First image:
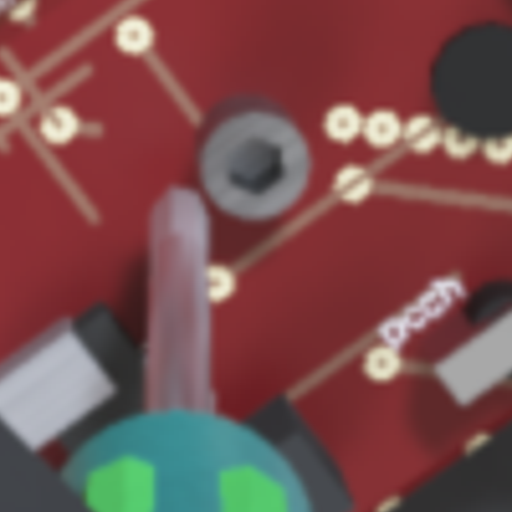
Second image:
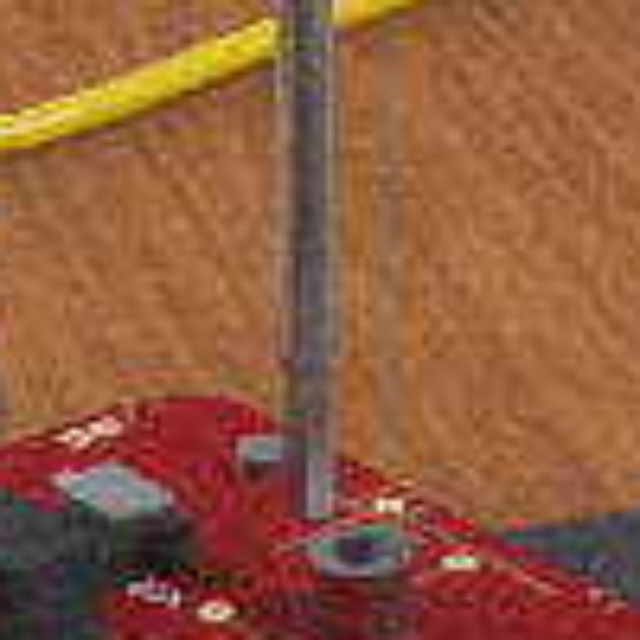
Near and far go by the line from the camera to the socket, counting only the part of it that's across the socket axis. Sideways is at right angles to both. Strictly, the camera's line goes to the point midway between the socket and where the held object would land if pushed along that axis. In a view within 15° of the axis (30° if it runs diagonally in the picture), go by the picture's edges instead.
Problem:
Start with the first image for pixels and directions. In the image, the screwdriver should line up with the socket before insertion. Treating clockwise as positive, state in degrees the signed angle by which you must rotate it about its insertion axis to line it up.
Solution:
+12°
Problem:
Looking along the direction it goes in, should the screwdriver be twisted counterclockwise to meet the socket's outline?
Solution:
No.
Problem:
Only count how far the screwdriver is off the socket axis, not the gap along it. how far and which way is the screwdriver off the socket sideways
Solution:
5.0 mm left
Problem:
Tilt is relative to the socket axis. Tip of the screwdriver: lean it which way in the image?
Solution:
Left
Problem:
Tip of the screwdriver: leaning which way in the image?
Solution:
Right
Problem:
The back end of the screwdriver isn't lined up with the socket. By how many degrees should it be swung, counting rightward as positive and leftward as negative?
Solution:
+5°
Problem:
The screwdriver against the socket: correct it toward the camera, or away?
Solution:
toward the camera
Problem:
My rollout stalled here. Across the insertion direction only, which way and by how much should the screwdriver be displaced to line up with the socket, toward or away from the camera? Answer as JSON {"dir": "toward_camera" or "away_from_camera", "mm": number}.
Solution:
{"dir": "toward_camera", "mm": 0.9}
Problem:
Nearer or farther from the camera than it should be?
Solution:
farther
